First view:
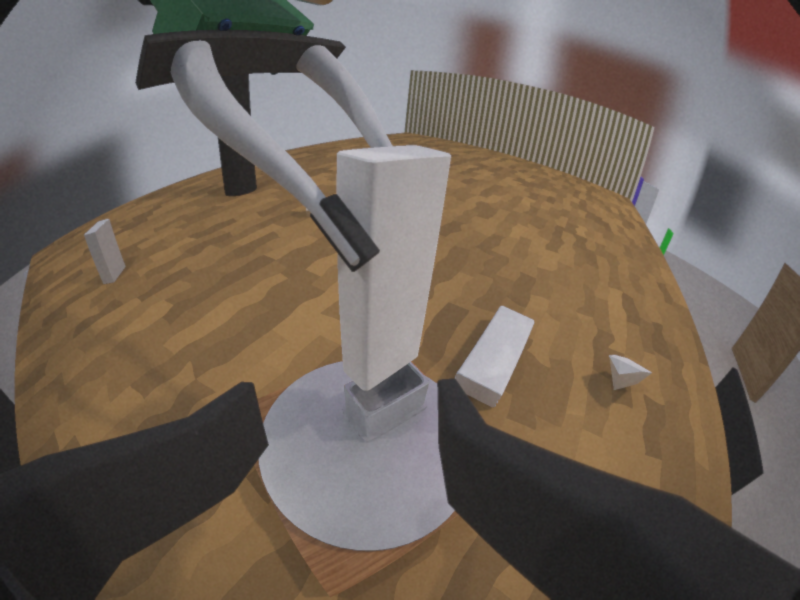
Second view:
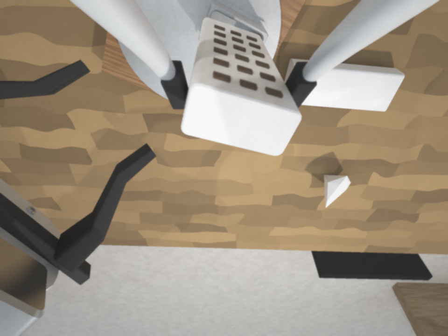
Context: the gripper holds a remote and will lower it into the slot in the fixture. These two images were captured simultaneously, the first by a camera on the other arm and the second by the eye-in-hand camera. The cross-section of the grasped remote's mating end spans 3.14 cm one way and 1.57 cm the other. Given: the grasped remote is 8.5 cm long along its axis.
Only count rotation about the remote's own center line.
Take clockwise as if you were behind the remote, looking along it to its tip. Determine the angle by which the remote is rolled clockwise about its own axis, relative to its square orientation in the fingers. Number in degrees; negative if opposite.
16.4
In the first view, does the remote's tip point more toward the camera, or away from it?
Away
